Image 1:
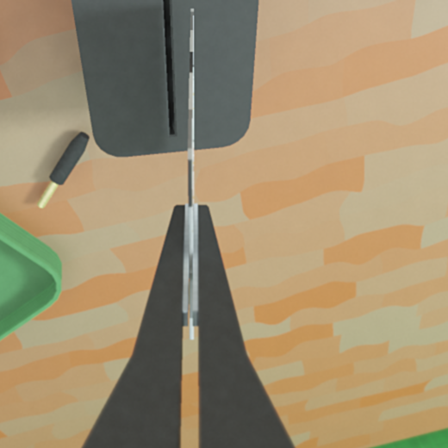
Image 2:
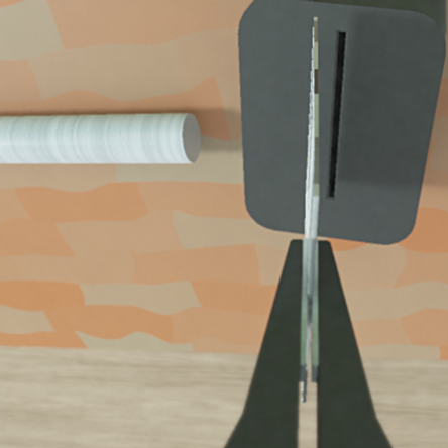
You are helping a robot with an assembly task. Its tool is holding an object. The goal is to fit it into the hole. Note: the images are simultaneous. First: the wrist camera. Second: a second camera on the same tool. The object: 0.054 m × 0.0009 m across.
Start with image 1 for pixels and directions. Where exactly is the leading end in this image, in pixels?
[192, 89]

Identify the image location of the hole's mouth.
[169, 65]

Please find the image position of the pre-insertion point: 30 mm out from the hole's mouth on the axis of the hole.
[182, 107]

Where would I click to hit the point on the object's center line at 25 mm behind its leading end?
[192, 125]

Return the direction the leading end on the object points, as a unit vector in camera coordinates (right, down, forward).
[0.00, -0.66, 0.76]

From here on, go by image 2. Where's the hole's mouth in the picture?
[335, 123]

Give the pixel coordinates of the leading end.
[311, 110]

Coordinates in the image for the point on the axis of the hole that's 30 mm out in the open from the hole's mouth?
[320, 172]

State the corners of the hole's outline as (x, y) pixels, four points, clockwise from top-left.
[338, 33], [345, 34], [334, 198], [327, 197]

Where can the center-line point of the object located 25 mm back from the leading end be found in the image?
[310, 153]

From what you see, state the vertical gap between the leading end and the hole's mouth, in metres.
0.006

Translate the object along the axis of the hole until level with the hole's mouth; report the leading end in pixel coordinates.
[314, 101]

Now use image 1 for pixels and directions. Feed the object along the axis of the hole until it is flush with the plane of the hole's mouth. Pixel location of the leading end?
[189, 81]

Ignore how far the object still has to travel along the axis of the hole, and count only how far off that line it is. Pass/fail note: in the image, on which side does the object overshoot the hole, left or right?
Right

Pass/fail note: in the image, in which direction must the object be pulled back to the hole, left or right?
Left

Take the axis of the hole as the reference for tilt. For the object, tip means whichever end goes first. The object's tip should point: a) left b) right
a

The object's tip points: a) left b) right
b

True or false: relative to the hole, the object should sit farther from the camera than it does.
False

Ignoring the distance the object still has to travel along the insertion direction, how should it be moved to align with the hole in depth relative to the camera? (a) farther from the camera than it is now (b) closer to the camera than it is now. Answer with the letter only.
b

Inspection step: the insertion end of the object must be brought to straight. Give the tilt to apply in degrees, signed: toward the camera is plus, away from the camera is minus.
3°

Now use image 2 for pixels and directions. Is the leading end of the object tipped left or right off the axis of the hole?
Left

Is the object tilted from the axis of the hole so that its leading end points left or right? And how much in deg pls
10° left
